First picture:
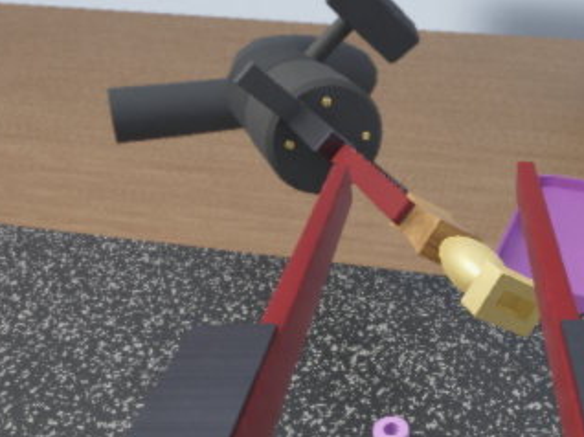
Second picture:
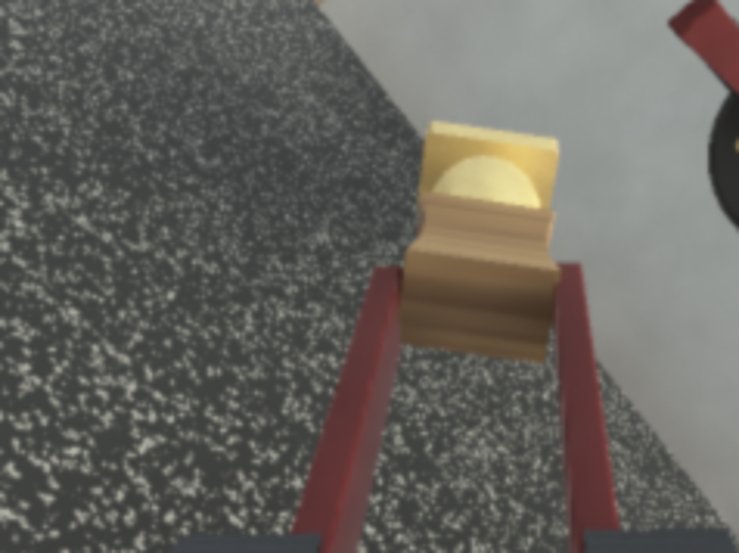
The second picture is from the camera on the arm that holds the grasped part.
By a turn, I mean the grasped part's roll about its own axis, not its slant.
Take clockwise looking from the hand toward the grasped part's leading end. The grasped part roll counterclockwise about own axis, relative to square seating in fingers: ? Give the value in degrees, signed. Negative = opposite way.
-9.9
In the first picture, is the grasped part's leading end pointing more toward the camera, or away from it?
toward
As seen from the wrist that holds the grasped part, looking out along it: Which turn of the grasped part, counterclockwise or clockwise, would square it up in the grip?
counterclockwise
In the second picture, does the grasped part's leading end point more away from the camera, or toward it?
away
